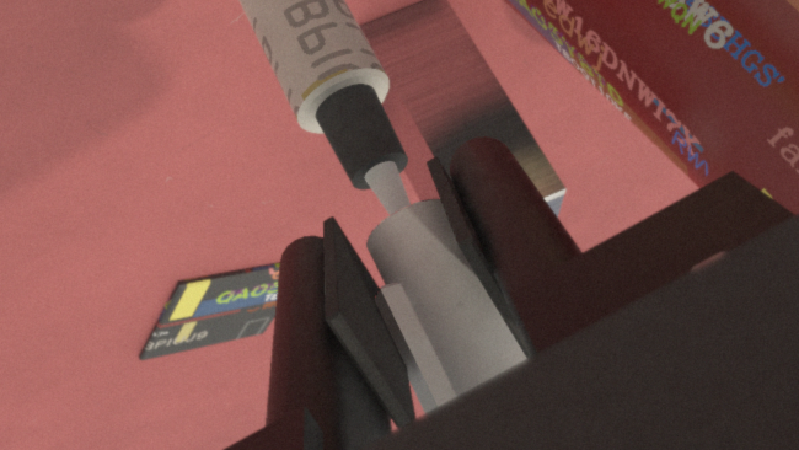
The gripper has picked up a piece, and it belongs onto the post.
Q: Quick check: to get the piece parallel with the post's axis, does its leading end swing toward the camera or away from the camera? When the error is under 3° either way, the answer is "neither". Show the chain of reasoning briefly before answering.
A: Leading end at (408, 224)
10 mm back along its center line: (448, 300)
If it were straight, that would be at (448, 300)
The difference has a component of 0.0 px away from the camera
At about 2.79 px/mm, that's 0.0 / 2.79 = 0.0 mm
Its back end leans asin(0.0 / 10) = 0° that way
Answer: neither
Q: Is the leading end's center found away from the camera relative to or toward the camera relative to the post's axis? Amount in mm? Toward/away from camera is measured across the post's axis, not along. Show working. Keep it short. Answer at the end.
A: Leading end at (408, 224), post at (405, 219)
Gap along the axis ≈ 2.7 mm
Pushed straight on, it lands at (398, 205)
Its miss has a component of 15.2 px toward the camera
Scale that way ≈ 3.35 px/mm
Offset = 15.2 / 3.35 = 4.5 mm
Answer: toward, 4.5 mm
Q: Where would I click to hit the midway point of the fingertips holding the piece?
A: (411, 239)
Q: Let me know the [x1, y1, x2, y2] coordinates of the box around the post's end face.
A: [395, 213, 414, 225]
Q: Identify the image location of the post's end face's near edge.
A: (403, 215)
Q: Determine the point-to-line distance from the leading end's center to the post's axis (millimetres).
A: 4.5 mm
